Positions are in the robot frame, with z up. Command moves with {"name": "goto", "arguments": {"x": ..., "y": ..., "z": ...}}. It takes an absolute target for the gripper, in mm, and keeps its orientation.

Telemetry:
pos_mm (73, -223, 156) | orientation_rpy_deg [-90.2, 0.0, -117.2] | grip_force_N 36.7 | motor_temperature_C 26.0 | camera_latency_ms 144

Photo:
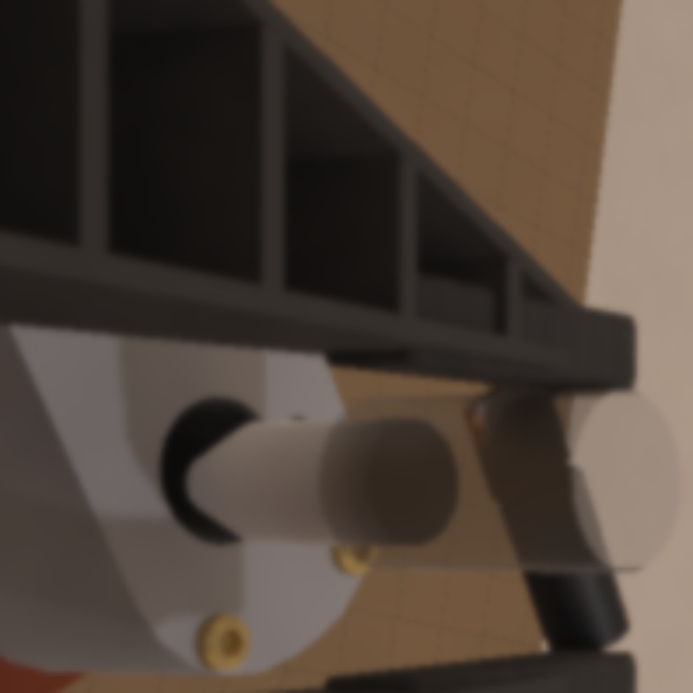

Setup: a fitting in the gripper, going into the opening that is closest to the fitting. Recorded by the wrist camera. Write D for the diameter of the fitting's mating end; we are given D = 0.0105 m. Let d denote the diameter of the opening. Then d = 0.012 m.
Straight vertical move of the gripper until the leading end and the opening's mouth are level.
{"name": "goto", "arguments": {"x": 73, "y": -223, "z": 155}}

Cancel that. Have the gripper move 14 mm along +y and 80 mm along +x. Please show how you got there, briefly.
Now at (73, -223, 156)
Move by (80, 14, 0)
x: 73 + 80 = 153
y: -223 + 14 = -209
z: 156 + 0 = 156
Final answer: {"name": "goto", "arguments": {"x": 153, "y": -209, "z": 156}}
